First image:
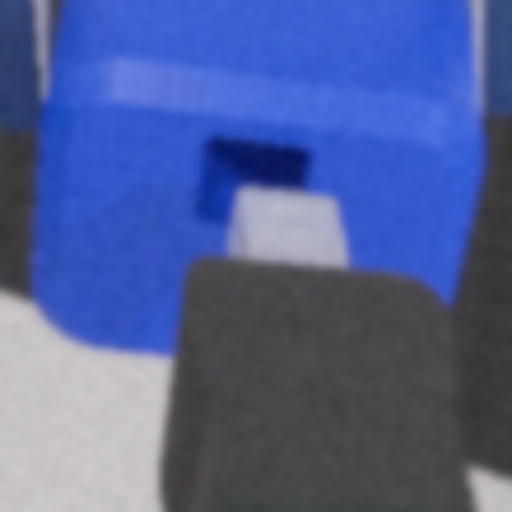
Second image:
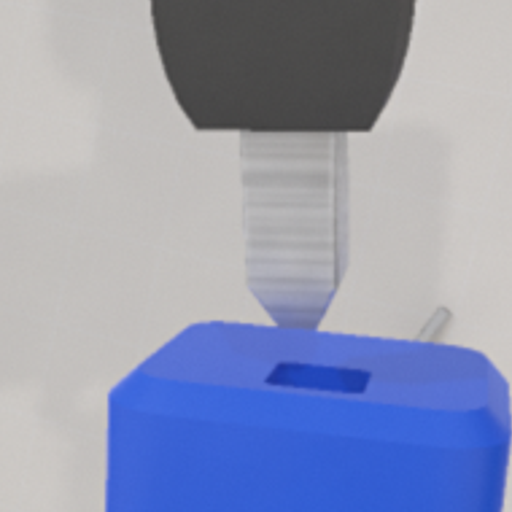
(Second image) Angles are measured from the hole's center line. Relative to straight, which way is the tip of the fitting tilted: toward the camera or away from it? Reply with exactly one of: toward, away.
away
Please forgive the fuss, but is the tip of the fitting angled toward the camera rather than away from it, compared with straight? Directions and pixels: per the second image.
No
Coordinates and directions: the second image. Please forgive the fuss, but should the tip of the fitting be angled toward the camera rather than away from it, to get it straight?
Yes
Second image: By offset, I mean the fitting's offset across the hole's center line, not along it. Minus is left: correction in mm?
2.0 mm
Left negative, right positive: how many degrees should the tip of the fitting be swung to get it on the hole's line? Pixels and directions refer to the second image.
-5°
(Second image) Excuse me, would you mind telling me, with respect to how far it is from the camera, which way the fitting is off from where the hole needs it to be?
Too near the camera
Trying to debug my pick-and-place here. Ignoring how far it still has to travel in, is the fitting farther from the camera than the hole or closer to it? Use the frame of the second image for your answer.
Closer
